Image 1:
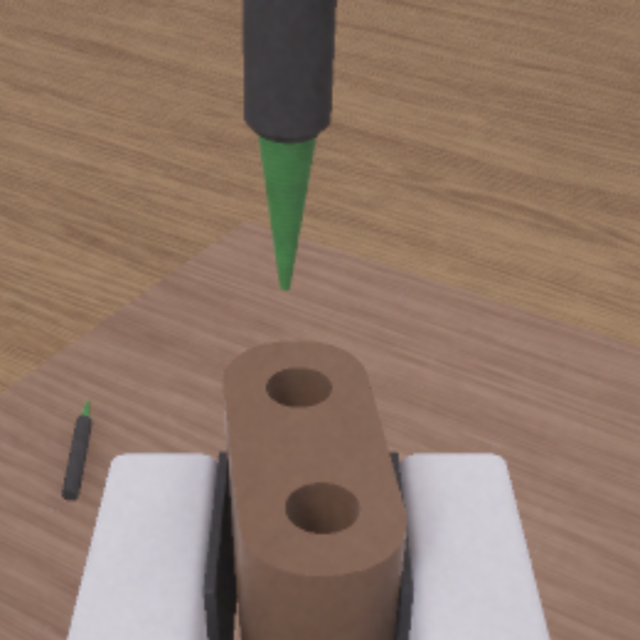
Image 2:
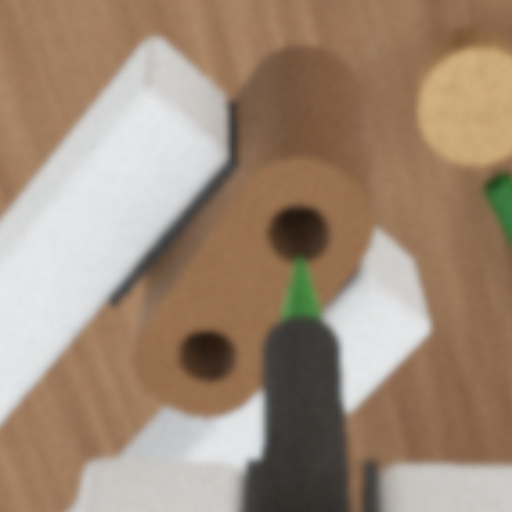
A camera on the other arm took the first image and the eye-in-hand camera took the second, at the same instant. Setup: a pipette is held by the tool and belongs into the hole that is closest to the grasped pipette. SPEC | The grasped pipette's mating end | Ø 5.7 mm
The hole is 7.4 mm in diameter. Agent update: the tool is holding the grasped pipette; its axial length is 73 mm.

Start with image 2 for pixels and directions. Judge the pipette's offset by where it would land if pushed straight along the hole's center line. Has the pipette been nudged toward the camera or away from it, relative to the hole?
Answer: Toward it
